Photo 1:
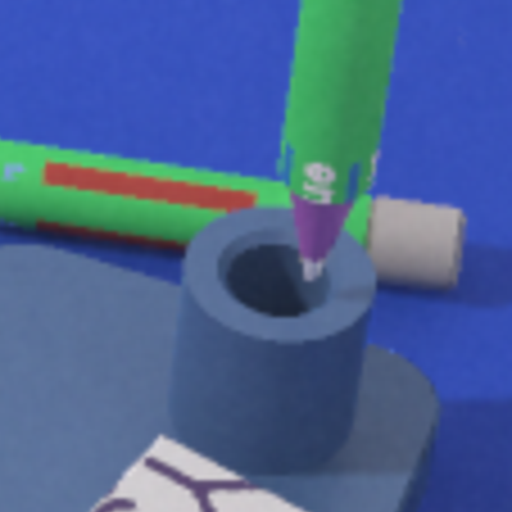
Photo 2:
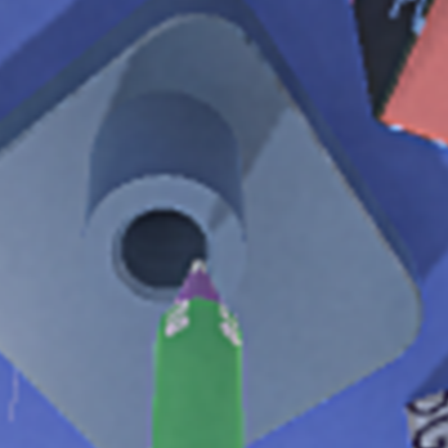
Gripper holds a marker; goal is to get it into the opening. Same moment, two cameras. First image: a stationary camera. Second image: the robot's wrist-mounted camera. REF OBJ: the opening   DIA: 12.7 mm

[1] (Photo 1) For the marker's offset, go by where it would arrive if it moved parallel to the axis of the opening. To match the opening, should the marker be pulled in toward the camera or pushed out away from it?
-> Pushed out

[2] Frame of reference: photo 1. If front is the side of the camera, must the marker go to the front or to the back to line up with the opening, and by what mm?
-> To the back, 3 mm.

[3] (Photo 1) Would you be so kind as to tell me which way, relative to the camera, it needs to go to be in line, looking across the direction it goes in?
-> Away from the camera

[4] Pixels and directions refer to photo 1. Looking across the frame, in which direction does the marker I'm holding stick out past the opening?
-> To the right.

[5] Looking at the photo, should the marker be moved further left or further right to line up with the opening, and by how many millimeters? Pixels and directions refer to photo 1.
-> Further left, 4 mm

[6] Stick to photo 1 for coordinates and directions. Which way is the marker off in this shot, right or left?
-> It's off to the right.
